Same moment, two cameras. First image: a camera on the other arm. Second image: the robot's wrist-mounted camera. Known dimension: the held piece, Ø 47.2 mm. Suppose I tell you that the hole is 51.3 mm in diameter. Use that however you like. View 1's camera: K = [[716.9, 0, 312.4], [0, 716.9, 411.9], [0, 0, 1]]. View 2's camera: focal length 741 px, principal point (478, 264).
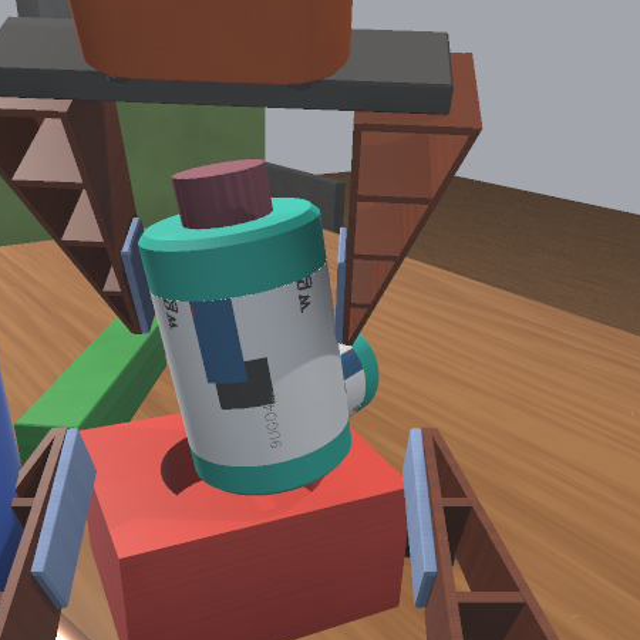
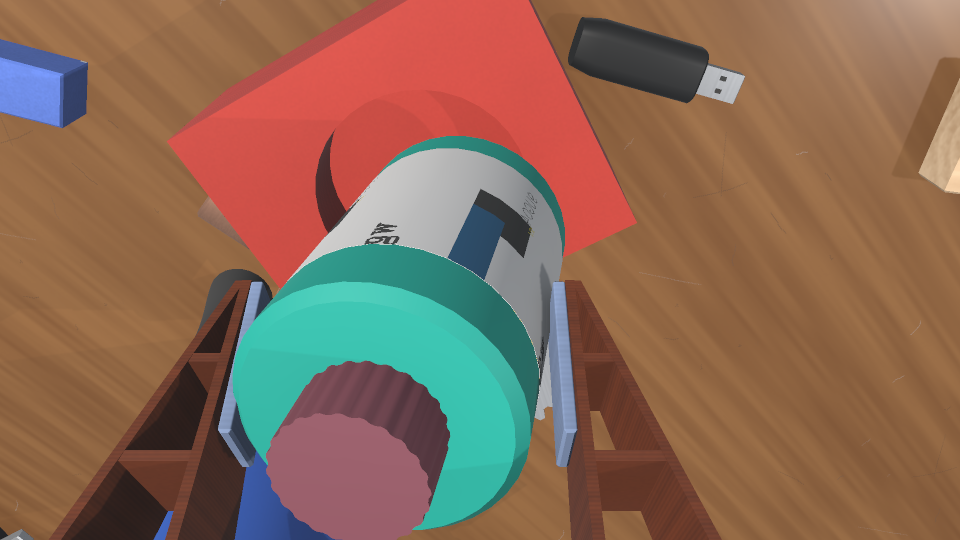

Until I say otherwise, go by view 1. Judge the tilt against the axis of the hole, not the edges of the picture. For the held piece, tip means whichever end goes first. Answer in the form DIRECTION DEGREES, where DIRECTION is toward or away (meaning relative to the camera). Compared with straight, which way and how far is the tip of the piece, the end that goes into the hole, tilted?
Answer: toward 2

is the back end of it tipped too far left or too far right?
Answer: left

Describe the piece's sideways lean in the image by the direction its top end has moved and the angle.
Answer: Left, 10°

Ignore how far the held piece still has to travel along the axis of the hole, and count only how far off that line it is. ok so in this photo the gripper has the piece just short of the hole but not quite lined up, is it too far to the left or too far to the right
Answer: too far to the right

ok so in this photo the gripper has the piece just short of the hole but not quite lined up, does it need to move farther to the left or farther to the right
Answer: farther to the left

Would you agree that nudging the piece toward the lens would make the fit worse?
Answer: Yes
